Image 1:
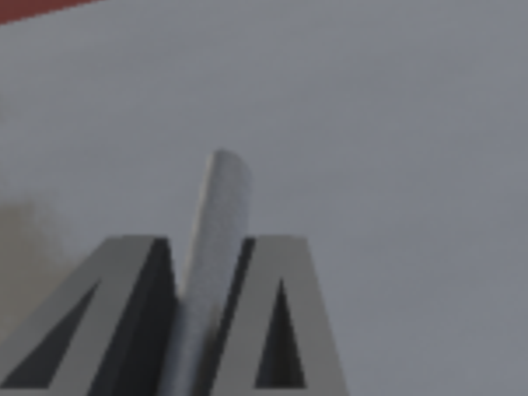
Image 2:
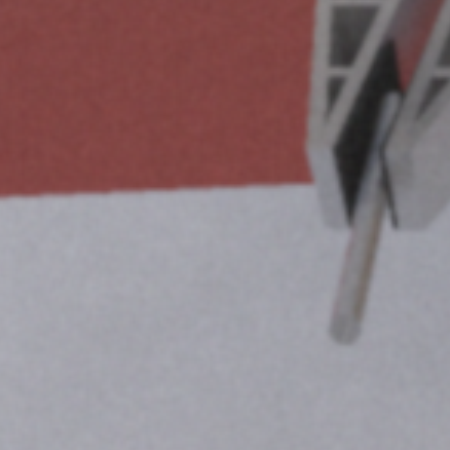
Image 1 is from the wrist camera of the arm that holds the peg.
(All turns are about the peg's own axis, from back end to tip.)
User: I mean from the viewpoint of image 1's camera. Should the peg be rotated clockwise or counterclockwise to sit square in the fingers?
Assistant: Clockwise
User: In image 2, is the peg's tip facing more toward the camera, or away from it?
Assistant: Toward
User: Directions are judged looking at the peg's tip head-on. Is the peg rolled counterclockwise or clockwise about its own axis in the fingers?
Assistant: Clockwise
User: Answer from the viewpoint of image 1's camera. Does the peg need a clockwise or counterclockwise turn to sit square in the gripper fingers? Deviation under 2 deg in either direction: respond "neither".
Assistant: Clockwise
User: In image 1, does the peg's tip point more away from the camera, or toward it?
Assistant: Away
